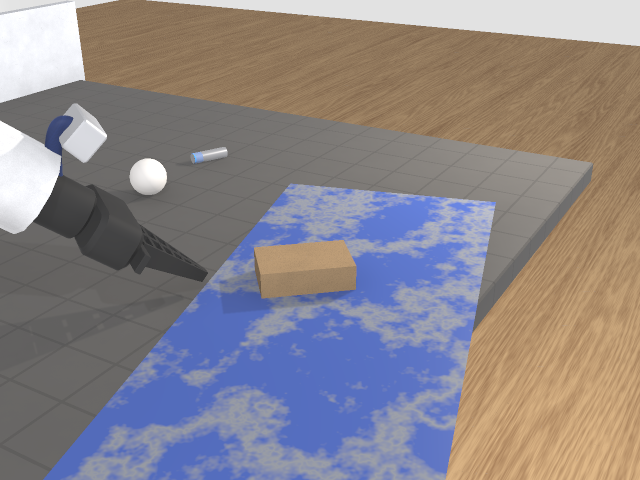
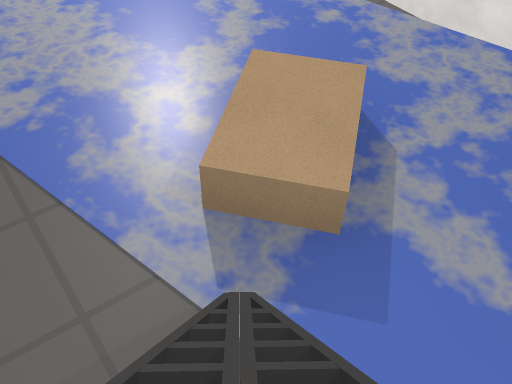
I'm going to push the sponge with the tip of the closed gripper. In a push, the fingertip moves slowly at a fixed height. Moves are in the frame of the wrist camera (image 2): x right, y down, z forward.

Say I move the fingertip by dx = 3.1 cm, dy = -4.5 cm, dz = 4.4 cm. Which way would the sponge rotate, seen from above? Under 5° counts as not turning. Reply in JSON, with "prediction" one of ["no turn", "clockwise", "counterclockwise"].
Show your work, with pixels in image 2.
The push goes from [239, 307] to [316, 175].
In image 2, it goes mostly up.
The center of mass is at [291, 131].
The push's line passes right of the center of mass.
Pushing up, right of the center of mass, turns it counterclockwise.
Answer: {"prediction": "counterclockwise"}

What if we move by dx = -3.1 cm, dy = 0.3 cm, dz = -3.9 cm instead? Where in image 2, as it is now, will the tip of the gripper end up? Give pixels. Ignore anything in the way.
[111, 357]
